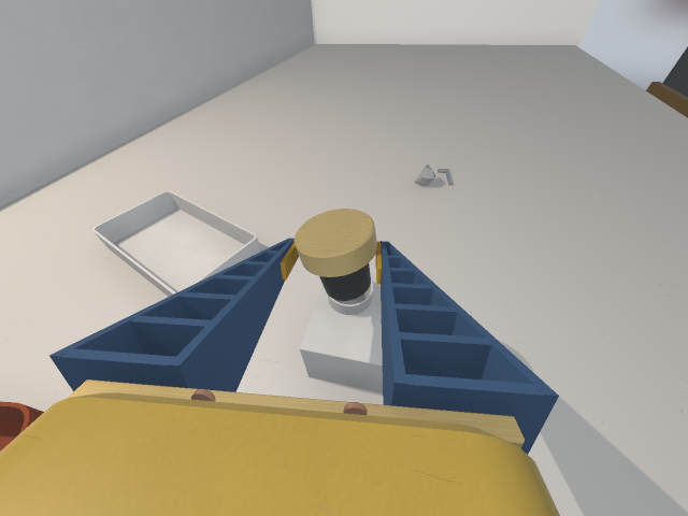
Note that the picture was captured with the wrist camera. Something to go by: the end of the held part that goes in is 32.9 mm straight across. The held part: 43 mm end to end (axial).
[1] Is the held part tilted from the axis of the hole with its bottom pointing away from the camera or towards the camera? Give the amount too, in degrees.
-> Towards, 6 deg
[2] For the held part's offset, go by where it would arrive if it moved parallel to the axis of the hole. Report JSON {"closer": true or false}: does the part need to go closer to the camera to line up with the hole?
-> {"closer": false}
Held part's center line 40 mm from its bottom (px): (334, 233)
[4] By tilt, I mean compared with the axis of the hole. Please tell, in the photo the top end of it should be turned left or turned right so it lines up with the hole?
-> right
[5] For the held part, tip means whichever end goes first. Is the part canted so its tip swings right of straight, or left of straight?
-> Right
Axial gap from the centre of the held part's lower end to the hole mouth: 27 mm
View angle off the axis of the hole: 38 deg
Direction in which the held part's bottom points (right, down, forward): [0.20, 0.75, 0.63]
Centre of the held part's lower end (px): (347, 282)
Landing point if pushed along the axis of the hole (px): (348, 306)
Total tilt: 11 deg
